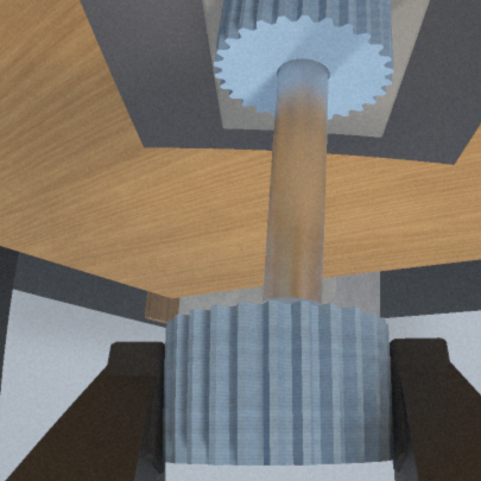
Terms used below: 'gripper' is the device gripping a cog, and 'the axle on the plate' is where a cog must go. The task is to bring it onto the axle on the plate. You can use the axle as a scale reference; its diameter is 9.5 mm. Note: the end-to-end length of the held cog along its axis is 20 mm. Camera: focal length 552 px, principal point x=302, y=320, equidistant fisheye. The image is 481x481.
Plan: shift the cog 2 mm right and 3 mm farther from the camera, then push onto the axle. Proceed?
Not yet. Tilt the cog's tail end 3 deg left and 2 deg farther from the camera, pivoting on its leading end. Then make that move, and slide it straight on.
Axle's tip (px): x=292, y=304
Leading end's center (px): x=277, y=329
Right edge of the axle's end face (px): x=321, y=305
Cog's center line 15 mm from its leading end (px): x=277, y=428
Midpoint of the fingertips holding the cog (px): x=277, y=353
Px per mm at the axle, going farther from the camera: 1.4
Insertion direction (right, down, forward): [0.04, -0.98, 0.19]
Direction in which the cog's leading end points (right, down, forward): [-0.02, -0.97, 0.23]
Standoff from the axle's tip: 5 mm
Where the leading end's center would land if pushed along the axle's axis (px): x=278, y=299
